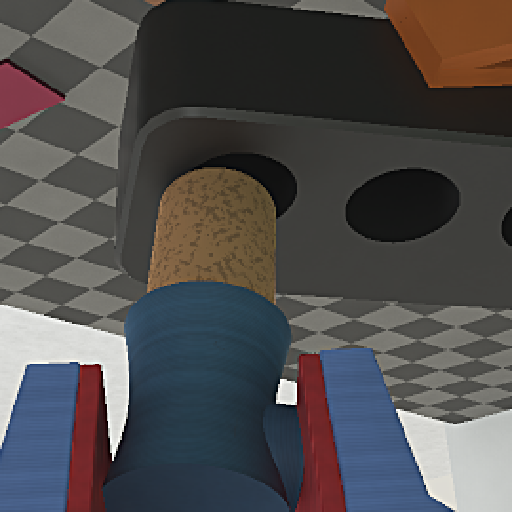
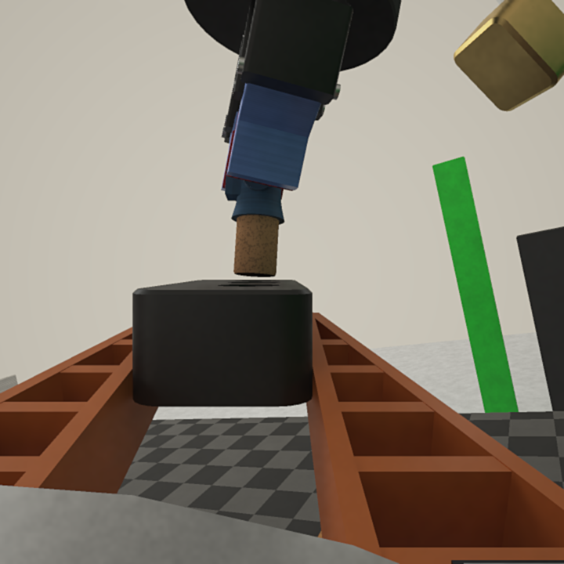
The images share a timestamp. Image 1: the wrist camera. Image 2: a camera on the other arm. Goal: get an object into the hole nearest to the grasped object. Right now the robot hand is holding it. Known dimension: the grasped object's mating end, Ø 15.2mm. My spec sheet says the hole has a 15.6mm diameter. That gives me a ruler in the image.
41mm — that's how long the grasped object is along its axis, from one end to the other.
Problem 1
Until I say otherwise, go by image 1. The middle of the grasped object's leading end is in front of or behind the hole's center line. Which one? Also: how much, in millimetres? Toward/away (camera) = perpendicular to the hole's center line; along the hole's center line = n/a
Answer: 0 mm

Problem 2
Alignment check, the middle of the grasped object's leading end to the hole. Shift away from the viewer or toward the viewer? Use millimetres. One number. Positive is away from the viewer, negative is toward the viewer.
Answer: 0

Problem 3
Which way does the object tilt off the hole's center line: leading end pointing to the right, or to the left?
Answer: Right

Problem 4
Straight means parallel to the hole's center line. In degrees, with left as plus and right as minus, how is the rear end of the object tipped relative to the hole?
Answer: +6°

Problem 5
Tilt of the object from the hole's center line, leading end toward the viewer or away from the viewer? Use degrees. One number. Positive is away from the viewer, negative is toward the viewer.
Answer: 5
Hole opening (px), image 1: (238, 192)
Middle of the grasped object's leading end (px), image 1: (217, 207)
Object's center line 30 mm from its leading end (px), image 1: (201, 416)
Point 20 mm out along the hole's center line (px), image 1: (249, 325)
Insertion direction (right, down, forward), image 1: [-0.05, -0.67, 0.74]
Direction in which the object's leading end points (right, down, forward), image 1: [0.06, -0.61, 0.79]
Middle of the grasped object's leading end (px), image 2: (254, 274)
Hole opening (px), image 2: (257, 280)
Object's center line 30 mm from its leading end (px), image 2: (259, 192)
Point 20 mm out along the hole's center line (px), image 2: (257, 223)
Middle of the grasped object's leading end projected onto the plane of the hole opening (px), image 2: (254, 280)
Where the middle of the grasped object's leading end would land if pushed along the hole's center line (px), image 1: (217, 196)

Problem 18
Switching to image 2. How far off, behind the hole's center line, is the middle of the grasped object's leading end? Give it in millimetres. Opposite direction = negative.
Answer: 3
